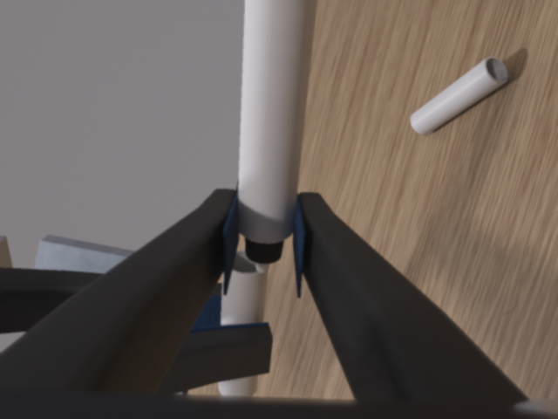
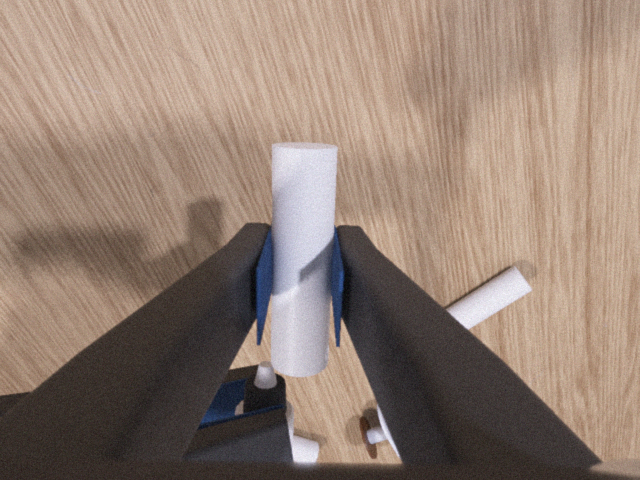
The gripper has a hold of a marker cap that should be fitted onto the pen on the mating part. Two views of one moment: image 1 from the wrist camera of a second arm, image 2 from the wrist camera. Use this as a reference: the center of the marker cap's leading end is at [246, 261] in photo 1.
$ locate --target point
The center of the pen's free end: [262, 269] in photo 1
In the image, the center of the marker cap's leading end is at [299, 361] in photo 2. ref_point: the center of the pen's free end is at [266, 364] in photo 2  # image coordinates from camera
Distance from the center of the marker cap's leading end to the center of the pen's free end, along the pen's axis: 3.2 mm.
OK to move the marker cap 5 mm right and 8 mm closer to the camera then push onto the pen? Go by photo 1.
Yes. It's already straight, so go ahead.
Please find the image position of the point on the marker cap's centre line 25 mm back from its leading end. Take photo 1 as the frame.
[242, 322]
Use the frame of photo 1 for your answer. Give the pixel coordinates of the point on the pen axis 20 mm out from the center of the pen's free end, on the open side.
[258, 319]
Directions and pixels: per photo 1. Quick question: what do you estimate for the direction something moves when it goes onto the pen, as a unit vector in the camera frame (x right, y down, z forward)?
[0.08, -0.89, -0.46]
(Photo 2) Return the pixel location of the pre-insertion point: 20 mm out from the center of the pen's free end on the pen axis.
[267, 294]
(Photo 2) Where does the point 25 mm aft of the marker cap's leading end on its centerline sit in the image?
[301, 271]
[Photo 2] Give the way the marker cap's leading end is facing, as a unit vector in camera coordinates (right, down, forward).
[-0.03, 0.96, 0.29]
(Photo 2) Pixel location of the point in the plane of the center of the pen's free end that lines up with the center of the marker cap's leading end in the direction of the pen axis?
[299, 372]
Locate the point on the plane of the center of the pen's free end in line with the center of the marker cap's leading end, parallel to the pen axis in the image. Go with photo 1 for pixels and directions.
[246, 253]
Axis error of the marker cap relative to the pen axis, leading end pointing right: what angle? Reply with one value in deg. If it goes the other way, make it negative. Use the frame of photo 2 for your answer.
1
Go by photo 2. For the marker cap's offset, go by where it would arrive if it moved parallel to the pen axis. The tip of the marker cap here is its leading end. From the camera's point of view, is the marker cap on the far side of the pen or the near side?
The near side
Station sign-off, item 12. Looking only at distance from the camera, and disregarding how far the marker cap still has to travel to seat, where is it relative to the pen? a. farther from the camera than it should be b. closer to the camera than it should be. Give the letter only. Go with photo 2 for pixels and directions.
b
